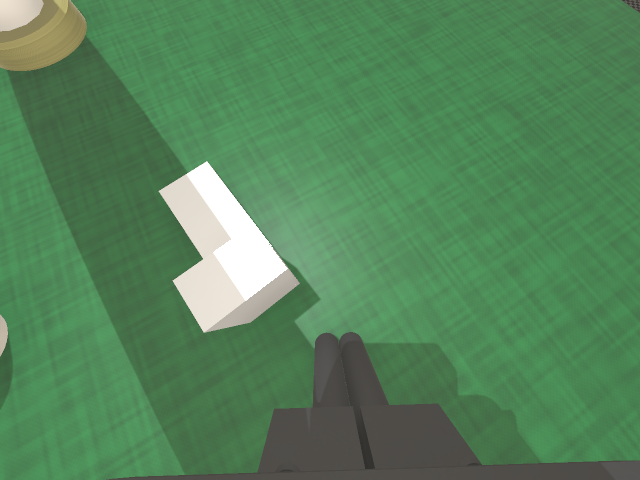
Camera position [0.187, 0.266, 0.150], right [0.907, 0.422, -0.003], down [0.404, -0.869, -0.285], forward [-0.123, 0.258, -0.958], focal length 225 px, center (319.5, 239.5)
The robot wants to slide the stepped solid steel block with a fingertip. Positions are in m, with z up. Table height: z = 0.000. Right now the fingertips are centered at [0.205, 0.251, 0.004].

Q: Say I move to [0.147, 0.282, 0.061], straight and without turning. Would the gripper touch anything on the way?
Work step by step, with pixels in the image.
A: Path of the gripper's tip: [338, 343] to [250, 229]
Height above the table: 0.004 m to 0.061 m
After 0.043 m, a finger hits the stepped solid steel block at [279, 286].
Answer: Yes

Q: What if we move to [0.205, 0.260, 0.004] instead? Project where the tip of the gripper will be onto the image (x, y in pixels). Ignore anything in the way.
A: [343, 330]

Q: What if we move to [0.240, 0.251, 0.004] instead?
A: [393, 371]

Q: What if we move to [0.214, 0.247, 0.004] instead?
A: [349, 357]

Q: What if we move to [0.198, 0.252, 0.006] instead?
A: [328, 336]

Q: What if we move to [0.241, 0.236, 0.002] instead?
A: [384, 398]

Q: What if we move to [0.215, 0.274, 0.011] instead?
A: [370, 314]
